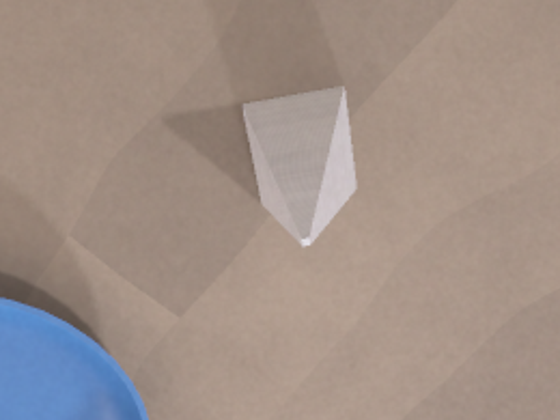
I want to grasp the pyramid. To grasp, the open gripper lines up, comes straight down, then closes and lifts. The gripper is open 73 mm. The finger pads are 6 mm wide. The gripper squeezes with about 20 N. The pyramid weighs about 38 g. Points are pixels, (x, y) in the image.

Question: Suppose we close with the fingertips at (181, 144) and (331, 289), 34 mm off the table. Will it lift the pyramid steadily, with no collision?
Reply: No
